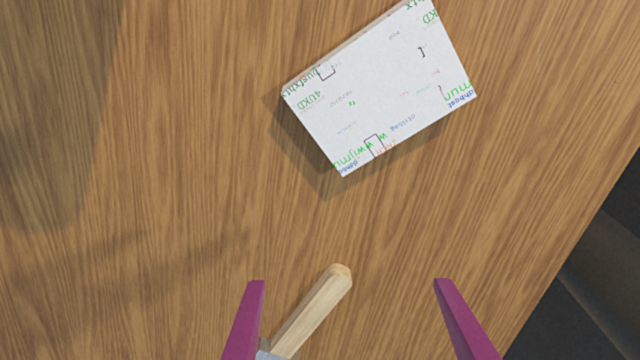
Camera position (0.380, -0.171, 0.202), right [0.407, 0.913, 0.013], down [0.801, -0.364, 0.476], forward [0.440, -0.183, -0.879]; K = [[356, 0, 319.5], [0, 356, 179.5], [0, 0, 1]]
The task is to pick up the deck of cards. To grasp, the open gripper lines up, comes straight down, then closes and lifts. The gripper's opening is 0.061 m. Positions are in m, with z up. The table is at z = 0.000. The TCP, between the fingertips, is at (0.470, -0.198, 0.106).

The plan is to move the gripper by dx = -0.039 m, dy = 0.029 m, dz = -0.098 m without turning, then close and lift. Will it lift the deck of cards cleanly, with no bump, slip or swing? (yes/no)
no

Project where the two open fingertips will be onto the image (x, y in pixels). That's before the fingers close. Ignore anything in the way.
(300, 86) and (413, 85)
